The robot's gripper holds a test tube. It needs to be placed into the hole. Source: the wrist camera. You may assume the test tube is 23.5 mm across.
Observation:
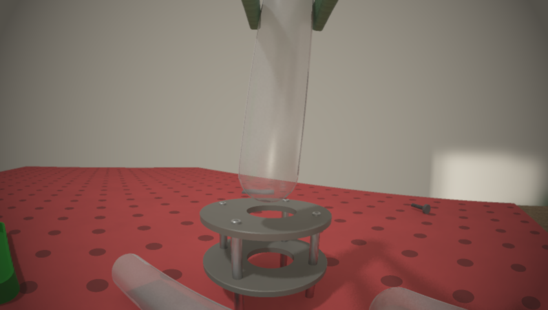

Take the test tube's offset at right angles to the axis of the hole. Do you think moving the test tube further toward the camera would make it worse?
Yes
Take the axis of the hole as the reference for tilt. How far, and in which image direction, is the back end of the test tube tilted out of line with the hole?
5° to the right
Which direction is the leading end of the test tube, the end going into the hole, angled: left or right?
left
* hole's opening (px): [271, 210]
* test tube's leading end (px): [265, 201]
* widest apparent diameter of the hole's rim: 50 px
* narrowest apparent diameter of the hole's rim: 13 px
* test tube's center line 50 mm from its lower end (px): [279, 76]
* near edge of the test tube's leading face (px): [265, 202]
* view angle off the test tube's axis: 77°
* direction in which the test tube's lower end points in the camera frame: [-0.11, 0.99, 0.02]
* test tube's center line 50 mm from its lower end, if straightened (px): [268, 76]
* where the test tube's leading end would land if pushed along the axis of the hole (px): [264, 228]
